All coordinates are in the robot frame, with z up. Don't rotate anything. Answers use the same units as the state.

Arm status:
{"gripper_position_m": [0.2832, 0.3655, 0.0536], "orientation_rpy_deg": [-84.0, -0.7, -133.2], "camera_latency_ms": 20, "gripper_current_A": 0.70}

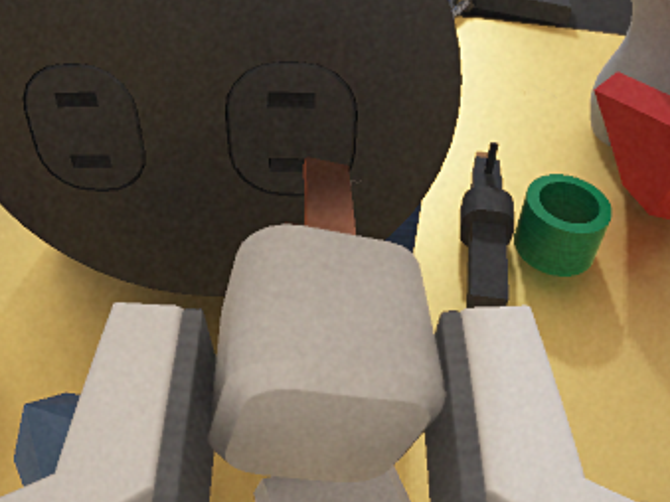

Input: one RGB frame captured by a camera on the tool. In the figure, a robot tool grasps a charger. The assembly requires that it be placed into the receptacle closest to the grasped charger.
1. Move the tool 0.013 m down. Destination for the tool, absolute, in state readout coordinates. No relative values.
[0.2832, 0.3655, 0.0406]
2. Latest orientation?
[-84.0, -0.7, -133.2]
